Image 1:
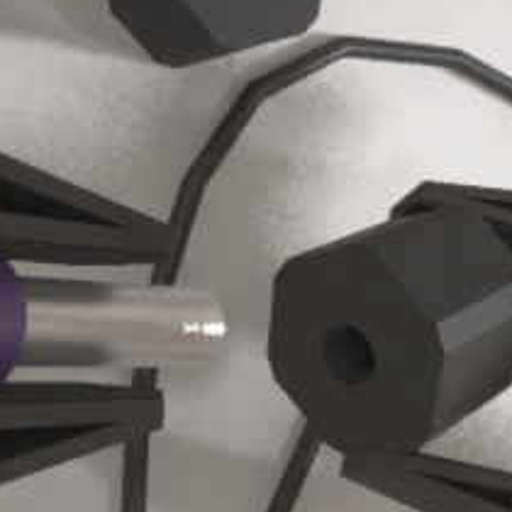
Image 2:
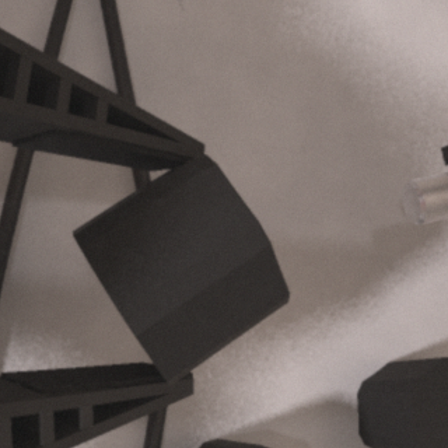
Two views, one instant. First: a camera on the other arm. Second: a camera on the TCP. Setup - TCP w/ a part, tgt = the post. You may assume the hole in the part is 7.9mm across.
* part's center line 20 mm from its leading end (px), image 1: (440, 307)
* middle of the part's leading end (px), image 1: (348, 355)
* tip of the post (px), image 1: (201, 328)
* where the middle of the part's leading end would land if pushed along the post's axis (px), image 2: (398, 190)
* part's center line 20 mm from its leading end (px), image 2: (131, 298)
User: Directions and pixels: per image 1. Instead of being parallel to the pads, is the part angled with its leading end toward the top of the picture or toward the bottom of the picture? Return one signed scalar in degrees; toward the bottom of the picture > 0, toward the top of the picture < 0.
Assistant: 36
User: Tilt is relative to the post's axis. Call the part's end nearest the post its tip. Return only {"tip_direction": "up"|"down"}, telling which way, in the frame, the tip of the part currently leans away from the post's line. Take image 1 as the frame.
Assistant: {"tip_direction": "down"}
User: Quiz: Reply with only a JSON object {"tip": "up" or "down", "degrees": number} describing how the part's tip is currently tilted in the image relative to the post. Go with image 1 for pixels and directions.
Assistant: {"tip": "down", "degrees": 19}
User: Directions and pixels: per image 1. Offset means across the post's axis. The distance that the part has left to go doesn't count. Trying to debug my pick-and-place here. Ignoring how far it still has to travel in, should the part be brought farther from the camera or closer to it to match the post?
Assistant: Closer
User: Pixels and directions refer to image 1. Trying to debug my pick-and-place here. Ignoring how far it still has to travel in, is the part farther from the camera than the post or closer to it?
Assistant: Farther
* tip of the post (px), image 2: (411, 203)
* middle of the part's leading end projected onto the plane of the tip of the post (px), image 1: (174, 353)
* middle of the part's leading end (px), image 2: (239, 227)
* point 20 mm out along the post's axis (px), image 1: (330, 332)
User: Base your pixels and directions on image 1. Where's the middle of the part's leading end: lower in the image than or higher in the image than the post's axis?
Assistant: lower
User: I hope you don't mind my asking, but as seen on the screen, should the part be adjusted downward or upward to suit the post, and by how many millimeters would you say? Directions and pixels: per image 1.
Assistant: Upward, 2.6 mm
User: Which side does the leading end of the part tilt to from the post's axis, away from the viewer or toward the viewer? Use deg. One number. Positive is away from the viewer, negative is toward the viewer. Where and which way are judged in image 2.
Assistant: 1
